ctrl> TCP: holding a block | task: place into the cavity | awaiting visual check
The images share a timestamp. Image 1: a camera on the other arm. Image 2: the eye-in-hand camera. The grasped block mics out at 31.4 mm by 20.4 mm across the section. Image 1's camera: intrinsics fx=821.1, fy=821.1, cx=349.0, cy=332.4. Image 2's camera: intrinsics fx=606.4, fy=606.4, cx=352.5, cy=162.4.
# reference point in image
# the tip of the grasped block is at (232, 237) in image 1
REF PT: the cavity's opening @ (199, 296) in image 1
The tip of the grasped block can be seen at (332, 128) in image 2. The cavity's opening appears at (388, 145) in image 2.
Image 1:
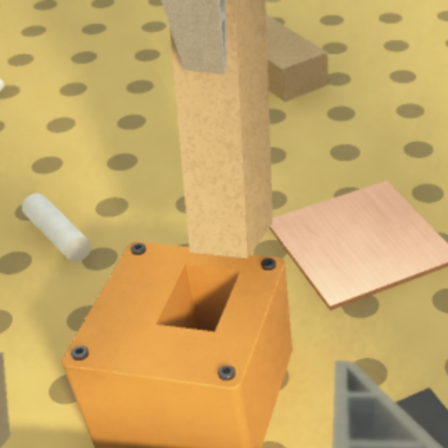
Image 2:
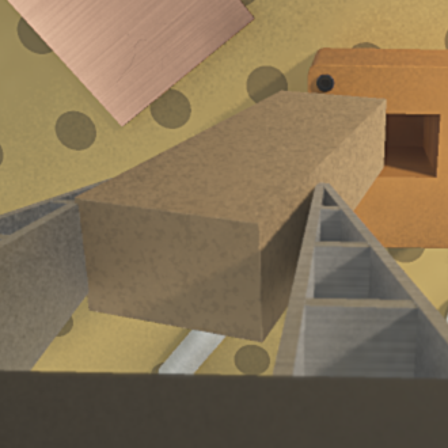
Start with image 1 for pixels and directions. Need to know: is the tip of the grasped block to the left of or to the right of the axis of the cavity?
right
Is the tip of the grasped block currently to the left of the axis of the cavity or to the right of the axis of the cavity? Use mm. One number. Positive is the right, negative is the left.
14.9
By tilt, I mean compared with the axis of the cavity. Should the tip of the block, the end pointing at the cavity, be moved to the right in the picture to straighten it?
Yes
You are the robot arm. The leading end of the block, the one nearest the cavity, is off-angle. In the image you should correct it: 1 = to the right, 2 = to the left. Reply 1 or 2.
1
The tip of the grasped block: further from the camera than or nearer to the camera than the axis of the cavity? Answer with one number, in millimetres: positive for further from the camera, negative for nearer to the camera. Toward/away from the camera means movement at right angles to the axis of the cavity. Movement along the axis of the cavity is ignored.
12.8
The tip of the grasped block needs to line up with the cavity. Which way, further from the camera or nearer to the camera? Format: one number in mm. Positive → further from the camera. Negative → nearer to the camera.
-12.8
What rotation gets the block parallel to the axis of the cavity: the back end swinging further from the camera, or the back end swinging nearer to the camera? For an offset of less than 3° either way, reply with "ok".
nearer
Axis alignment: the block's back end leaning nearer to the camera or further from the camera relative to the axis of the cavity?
further
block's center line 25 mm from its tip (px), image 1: (228, 169)
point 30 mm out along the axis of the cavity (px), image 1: (186, 229)
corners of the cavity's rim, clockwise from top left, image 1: (185, 263), (240, 270), (214, 332), (155, 324)
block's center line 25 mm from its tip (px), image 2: (304, 153)
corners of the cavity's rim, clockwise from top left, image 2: (338, 112), (440, 114), (436, 177), (338, 176)
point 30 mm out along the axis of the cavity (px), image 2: (395, 175)
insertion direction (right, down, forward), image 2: [-0.01, -0.29, 0.96]
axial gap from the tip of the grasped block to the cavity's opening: 13.8 mm
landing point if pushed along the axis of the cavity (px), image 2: (333, 118)
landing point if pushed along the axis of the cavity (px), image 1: (237, 266)
